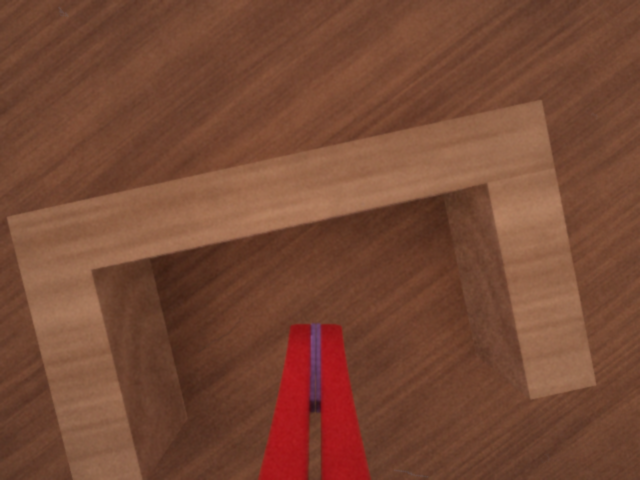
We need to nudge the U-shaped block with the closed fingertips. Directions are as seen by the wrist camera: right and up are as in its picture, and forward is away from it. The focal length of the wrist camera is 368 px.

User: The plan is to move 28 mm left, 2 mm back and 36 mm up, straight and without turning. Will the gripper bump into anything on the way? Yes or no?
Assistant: Yes
